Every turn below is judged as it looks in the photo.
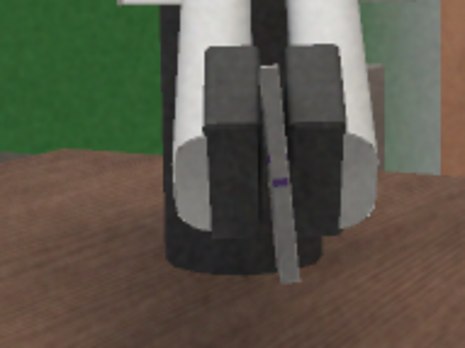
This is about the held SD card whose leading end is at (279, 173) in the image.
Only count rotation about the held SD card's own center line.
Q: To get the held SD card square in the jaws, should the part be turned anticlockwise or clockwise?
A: clockwise
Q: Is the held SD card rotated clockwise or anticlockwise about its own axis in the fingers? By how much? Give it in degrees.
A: anticlockwise, 5°
